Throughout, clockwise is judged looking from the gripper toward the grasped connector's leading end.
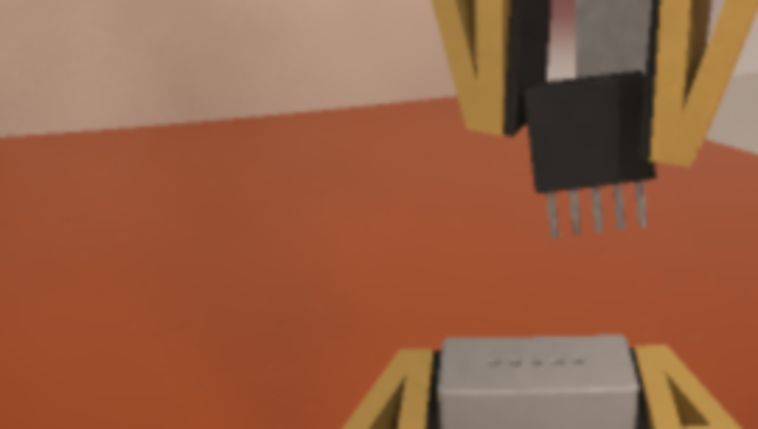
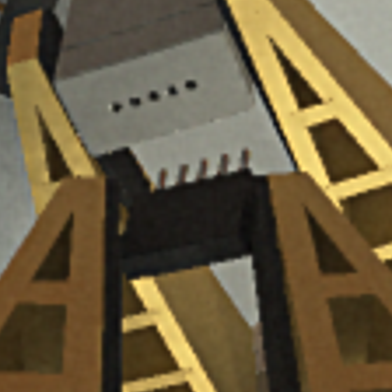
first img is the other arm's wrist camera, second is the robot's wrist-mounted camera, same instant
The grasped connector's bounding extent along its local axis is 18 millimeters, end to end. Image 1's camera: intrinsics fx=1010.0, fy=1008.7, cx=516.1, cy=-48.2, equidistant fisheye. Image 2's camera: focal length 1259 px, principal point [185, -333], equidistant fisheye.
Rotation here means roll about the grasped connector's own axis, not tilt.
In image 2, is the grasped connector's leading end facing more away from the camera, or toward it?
away
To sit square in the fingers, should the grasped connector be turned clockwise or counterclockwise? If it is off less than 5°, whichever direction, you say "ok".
clockwise
